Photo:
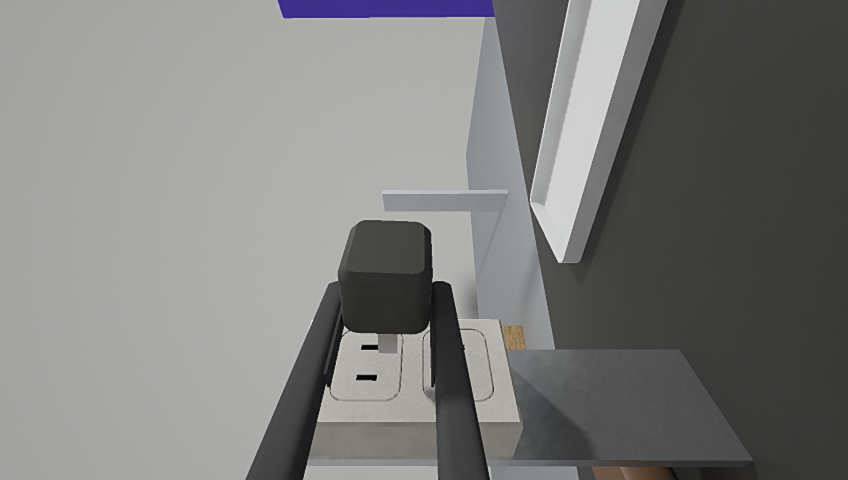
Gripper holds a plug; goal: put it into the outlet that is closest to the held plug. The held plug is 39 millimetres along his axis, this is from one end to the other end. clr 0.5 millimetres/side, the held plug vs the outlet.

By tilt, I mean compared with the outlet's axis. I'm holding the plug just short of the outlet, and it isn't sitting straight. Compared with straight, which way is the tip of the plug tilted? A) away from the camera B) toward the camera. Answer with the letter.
B
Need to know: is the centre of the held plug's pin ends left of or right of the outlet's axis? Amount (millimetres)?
8.4 mm right
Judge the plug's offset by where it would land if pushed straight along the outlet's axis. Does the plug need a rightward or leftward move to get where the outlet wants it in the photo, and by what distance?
Leftward, 8.4 mm
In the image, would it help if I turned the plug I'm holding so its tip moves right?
Yes
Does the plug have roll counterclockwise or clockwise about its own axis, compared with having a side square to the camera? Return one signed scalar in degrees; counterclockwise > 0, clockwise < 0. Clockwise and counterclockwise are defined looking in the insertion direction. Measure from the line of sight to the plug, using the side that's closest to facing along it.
-5
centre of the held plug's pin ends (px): [389, 337]
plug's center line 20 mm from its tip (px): [388, 294]
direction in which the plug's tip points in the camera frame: [-0.04, 0.81, 0.58]
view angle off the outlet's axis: 35°
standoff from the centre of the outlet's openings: 11.6 mm
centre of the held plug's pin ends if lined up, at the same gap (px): [365, 342]
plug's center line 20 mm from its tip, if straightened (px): [385, 297]
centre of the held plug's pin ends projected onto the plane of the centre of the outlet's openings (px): [391, 357]
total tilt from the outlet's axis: 4°
